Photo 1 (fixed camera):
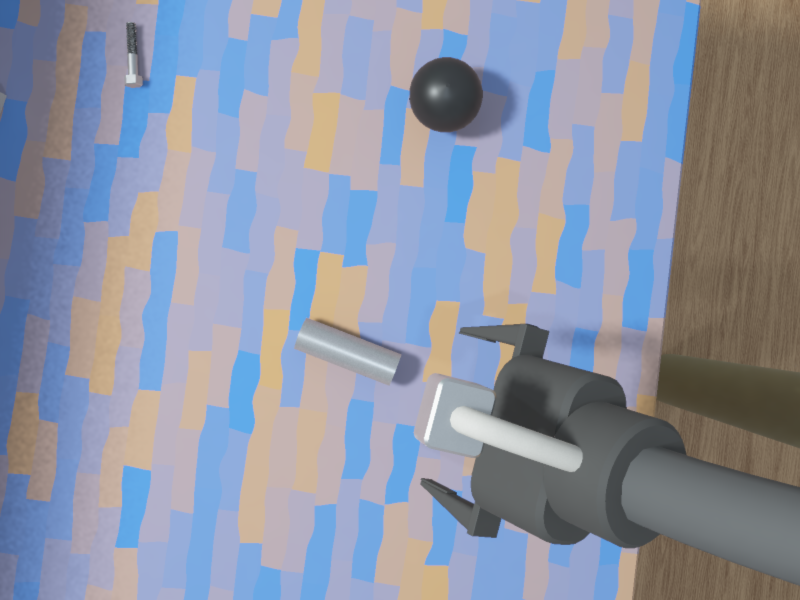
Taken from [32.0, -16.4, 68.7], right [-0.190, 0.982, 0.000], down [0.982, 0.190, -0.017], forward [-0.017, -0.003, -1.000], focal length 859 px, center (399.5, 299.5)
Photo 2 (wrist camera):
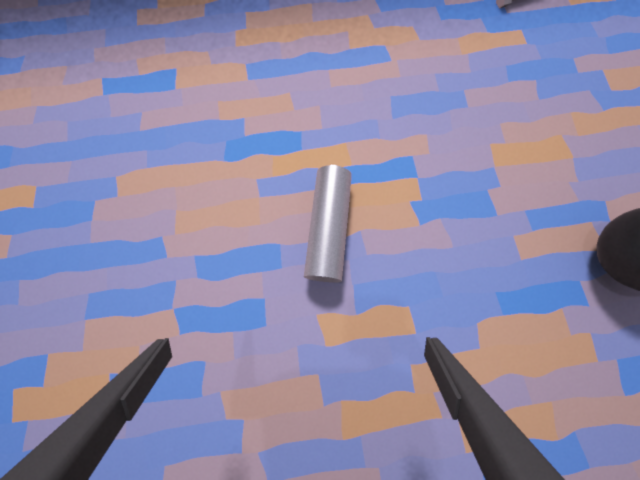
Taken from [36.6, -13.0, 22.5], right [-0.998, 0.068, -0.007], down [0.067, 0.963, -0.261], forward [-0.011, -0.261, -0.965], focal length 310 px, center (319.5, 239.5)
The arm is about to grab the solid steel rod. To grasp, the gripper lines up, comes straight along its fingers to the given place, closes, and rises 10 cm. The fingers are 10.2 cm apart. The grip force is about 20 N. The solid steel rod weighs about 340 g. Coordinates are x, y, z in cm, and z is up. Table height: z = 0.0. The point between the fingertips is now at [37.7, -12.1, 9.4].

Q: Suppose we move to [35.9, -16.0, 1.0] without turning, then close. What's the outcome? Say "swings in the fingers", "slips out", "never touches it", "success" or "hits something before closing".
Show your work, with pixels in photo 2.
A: Open fingertips: [257, 278] and [403, 277]
Their height above the table: 1.0 cm
Way in: clear.
The fingers overlap it by 1.0 cm from their tips.
Width at the pads: 2.6 cm
Once gripped, the pads press on it head-on.
Weight: about 340 g
Center of mass: [328, 224]
The pads can hold that.
Answer: success
